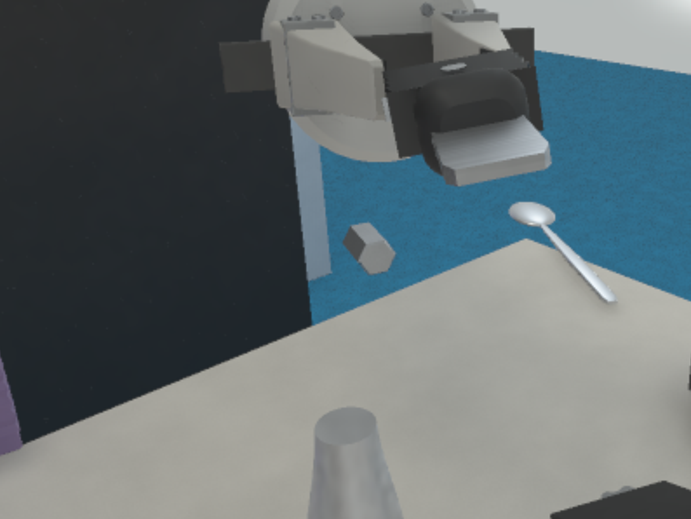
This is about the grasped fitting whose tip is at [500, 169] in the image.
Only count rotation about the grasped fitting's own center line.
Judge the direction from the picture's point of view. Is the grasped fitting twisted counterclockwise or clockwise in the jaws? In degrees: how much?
counterclockwise, 8 deg
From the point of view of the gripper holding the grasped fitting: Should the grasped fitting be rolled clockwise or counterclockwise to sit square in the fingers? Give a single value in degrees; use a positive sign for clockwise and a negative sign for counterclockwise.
-8
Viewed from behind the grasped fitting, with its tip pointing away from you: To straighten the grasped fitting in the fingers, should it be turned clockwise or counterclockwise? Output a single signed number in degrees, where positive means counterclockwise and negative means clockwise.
8
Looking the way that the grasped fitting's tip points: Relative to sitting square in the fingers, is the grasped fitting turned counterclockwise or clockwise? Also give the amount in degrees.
clockwise, 8 deg
